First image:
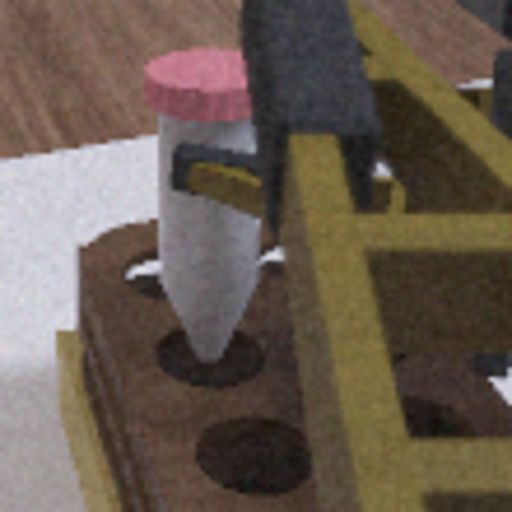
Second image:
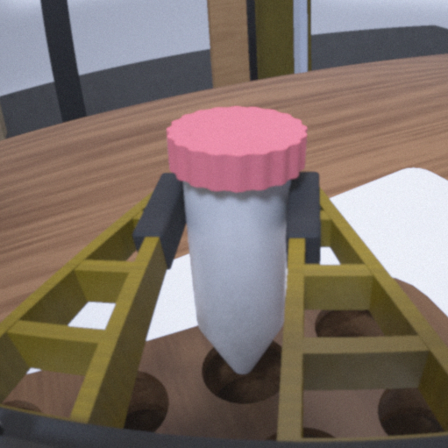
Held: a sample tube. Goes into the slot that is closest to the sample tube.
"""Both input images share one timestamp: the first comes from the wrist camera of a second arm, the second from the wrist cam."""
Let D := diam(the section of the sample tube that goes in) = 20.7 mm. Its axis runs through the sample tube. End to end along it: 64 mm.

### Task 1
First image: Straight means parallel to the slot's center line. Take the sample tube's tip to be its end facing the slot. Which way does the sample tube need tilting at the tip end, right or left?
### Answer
Left

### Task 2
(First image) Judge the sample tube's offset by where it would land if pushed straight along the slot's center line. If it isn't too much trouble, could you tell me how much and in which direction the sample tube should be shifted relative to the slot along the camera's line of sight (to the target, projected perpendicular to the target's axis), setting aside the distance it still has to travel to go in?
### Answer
0.8 mm away from the camera

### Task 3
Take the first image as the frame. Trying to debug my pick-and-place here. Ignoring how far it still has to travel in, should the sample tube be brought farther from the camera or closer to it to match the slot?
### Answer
Farther

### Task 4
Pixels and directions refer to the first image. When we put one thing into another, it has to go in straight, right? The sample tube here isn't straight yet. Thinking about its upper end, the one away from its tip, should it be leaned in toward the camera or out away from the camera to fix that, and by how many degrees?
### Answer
In toward the camera, 4 degrees.

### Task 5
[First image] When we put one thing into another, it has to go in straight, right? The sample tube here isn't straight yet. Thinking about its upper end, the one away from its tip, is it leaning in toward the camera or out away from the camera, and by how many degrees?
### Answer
Out away from the camera, 4 degrees.
